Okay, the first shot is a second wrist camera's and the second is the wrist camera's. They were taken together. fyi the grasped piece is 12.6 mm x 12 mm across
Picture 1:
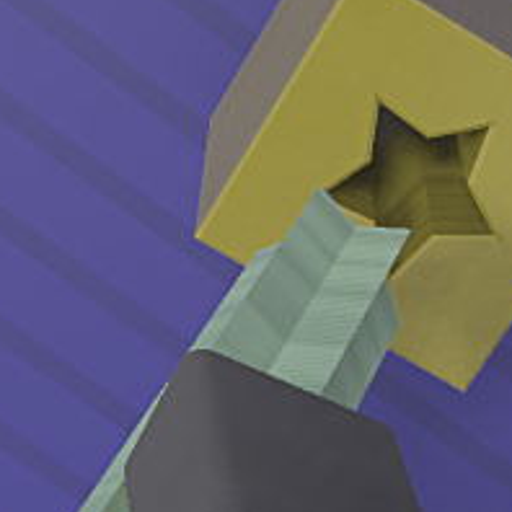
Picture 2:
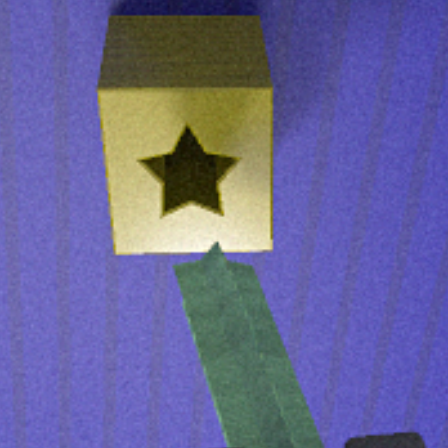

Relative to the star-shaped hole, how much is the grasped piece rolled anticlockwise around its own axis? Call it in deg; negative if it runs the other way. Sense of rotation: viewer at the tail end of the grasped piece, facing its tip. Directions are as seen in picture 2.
-9
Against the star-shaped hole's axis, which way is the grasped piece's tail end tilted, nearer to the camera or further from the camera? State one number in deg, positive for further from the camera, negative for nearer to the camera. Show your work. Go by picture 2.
Tip at x=211, y=275
30 mm back along its center line: x=258, y=412
If it were straight, that would be at x=215, y=385
The difference has a component of 31.7 px further from the camera
At about 6.17 px/mm, that's 31.7 / 6.17 = 5.1 mm
Its tail end leans asin(5.1 / 30) = 10° that way, so its tip points nearer to the camera
Answer: 10
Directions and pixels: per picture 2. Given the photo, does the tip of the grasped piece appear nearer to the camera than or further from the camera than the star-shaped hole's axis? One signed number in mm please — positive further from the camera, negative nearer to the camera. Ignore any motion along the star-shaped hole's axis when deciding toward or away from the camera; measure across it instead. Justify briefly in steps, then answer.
Picture 2: tip at x=211, y=275, star-shaped hole at x=190, y=175
Picture 1: tip at x=338, y=265, star-shaped hole at x=414, y=189
Let g be the gap along the axis, d the offset away from picture 2's camera, and s the offset to the right in picture 2
s ≈ 2.8 mm
In picture 2 it looks 14.6 mm out along the axis: 0.39 g + 0.92 d - 0.02 s = 14.6
In picture 1 it looks 4.7 mm out along the axis: 0.3 g - 0.63 d + 0.71 s = 4.7
Solving: g = 22.5 mm, d = 6.4 mm
Answer: 6.4
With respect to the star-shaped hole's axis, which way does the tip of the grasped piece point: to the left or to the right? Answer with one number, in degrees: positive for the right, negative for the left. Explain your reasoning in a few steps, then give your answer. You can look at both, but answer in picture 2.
Tip at x=211, y=275
30 mm back along its center line: x=258, y=412
If it were straight, that would be at x=215, y=385
The difference has a component of 43.1 px to the right
At about 7.48 px/mm, that's 43.1 / 7.48 = 5.8 mm
Its tail end leans asin(5.8 / 30) = 11° that way, so its tip points to the left
Answer: -11
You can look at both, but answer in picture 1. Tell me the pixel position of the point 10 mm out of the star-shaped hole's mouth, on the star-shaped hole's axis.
x=420, y=226
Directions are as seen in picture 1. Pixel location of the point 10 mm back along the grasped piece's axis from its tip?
x=307, y=318
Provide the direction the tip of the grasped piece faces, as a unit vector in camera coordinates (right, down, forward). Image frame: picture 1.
[0.28, -0.52, 0.81]
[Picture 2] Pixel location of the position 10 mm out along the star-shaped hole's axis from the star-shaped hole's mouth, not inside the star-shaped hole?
x=190, y=201
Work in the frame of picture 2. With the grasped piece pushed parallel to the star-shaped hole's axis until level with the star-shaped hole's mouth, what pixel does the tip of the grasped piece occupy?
x=208, y=211
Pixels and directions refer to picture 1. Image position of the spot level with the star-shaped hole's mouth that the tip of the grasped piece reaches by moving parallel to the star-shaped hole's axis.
x=335, y=178
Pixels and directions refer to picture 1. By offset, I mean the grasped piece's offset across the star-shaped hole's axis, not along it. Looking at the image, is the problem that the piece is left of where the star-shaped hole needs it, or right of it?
It's left of it.
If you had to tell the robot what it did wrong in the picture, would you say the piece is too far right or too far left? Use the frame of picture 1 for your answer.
I'd say it's too far left.
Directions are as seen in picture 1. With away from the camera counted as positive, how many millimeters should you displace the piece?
1.8 mm
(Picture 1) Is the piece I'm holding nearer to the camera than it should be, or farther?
It's nearer than it should be.
